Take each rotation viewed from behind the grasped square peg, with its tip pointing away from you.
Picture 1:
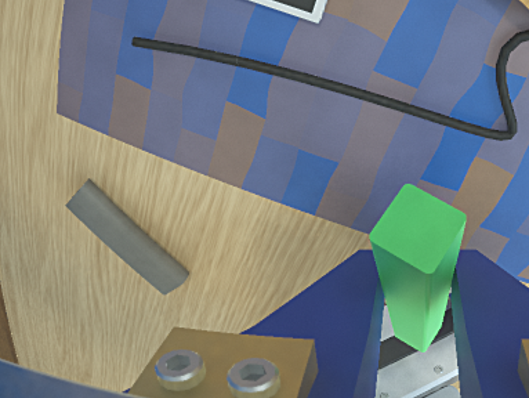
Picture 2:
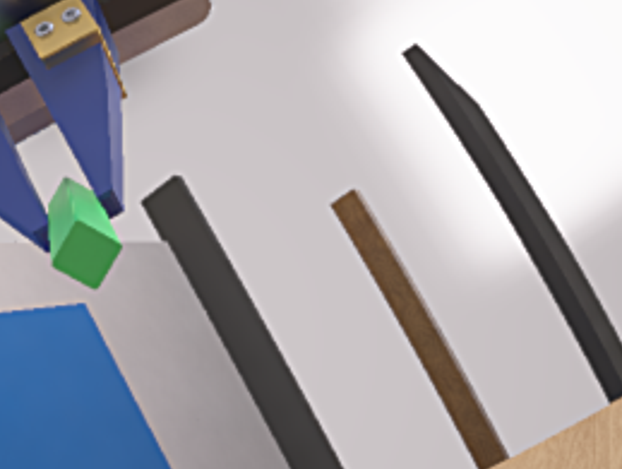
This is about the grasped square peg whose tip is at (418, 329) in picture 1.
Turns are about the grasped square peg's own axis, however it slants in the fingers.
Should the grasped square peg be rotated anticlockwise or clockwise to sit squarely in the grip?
Anticlockwise
